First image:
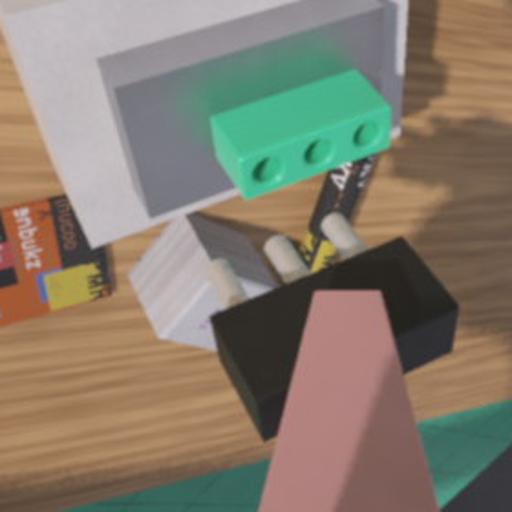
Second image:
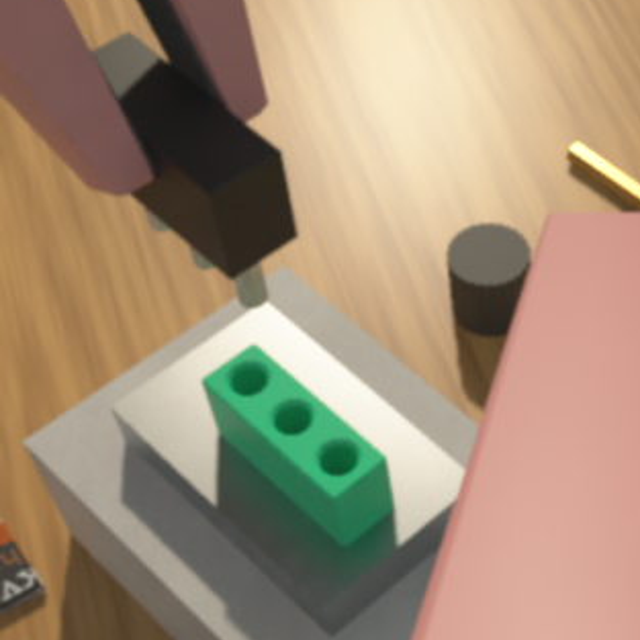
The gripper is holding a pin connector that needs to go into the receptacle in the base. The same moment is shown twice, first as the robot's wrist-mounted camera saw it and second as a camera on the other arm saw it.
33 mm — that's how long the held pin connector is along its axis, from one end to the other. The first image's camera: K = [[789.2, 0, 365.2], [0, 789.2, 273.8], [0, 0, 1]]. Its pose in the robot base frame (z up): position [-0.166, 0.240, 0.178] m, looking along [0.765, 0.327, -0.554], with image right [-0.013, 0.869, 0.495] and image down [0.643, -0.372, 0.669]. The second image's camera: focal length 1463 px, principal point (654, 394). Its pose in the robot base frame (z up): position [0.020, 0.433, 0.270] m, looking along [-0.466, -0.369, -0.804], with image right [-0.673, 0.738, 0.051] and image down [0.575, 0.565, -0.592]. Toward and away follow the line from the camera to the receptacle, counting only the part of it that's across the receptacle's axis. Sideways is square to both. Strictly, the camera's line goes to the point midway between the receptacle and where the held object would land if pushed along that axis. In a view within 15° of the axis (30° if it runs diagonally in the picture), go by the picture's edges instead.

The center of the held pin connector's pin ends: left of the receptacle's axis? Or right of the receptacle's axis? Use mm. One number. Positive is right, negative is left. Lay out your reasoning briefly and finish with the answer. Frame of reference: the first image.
Leading end at (275, 244), receptacle at (319, 153)
Gap along the axis ≈ 22.1 mm
Pushed straight in, it lands at (228, 174)
Its miss has a component of 85.3 px left
Scale that way ≈ 4.78 px/mm
Offset = 85.3 / 4.78 = 17.8 mm
Answer: -17.8
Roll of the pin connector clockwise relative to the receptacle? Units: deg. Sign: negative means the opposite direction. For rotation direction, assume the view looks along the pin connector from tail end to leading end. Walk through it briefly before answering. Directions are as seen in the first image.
Across its leading end, its midline runs from (205, 272) to (342, 218)
Matched to the receptacle, that would run from (205, 272) to (342, 218)
So it's rolled about 0°
Answer: 0
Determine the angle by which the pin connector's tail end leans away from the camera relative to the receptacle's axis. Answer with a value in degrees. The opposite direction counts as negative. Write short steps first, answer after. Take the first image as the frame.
Leading end at (275, 244)
10 mm back along its center line: (299, 280)
If it were straight, that would be at (299, 280)
The difference has a component of 0.4 px closer to the camera
At about 3.27 px/mm, that's 0.4 / 3.27 = 0.1 mm
Its tail end leans asin(0.1 / 10) = 1° that way, so its leading end points farther from the camera
Answer: -1
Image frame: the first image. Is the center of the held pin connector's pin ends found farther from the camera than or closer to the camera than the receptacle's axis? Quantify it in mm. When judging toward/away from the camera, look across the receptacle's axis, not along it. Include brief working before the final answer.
The first image: leading end at (275, 244), receptacle at (319, 153)
The second image: leading end at (207, 259), receptacle at (292, 417)
Let g be the gap along the axis, d the offset away from the first image's camera, and s the offset to the right in the first image
s ≈ -17.9 mm
In the first image it looks 8.1 mm out along the axis: 0.74 g + 0.67 d + 0.05 s = 8.1
In the second image it looks 29.0 mm out along the axis: 0.6 g - 0.62 d - 0.51 s = 29.0
Solving: g = 21.9 mm, d = -10.8 mm
Answer: Closer, 10.8 mm
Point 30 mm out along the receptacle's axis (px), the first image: (391, 244)
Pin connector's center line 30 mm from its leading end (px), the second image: (171, 125)
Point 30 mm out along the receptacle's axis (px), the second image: (264, 306)
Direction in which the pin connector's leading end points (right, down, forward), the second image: [-0.06, 0.60, 0.80]
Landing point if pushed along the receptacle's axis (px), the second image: (231, 341)
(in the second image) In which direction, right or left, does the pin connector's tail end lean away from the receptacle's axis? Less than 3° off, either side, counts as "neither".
neither
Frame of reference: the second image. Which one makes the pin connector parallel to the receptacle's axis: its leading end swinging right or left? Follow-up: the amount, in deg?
Right, 1°
